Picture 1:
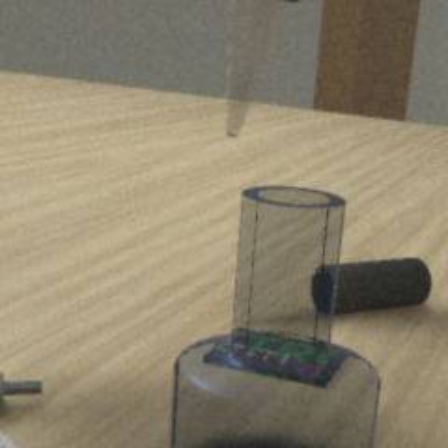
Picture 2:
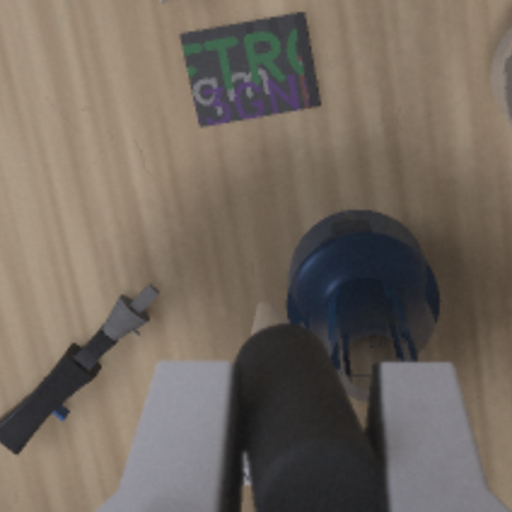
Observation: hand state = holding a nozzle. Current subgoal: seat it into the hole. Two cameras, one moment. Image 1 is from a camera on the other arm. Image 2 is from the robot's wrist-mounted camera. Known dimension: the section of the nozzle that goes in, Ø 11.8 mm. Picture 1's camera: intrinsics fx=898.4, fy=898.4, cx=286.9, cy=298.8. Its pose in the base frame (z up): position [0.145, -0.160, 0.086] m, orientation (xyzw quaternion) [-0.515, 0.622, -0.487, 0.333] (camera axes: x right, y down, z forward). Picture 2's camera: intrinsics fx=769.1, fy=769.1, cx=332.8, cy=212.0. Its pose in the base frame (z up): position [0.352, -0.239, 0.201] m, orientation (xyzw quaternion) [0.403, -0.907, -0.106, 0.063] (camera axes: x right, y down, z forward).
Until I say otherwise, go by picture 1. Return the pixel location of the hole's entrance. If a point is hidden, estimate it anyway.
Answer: (293, 196)

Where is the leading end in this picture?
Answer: (231, 135)

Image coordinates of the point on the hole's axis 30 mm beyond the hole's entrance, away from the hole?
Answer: (310, 14)

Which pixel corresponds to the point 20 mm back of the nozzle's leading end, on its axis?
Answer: (254, 31)

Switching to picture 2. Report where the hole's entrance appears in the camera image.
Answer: (374, 363)

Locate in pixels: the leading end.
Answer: (263, 307)

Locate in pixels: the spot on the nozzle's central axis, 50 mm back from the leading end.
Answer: (303, 441)

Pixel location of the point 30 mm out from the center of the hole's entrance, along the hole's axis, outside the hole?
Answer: (388, 440)

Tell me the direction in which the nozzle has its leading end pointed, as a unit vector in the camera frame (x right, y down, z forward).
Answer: [-0.19, -0.23, 0.95]

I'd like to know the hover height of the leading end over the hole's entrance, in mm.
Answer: 6 mm

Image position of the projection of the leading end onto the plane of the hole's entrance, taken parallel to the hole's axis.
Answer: (265, 295)

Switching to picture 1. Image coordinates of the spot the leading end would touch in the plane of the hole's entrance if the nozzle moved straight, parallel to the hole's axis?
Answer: (229, 167)

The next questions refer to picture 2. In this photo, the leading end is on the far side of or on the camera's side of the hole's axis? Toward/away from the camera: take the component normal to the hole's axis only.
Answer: Camera's side

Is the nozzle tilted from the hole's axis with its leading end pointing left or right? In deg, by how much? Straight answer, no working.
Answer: Left, 9.4 deg

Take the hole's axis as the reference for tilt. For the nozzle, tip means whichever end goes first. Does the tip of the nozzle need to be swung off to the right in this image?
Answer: Yes.

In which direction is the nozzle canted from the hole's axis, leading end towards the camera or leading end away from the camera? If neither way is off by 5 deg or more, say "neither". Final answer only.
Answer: neither
